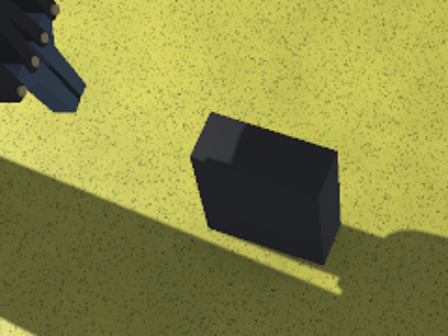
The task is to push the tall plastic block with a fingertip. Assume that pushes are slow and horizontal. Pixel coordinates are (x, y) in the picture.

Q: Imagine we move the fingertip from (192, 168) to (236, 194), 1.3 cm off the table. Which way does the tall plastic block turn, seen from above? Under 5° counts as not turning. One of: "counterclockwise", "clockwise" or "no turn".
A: no turn
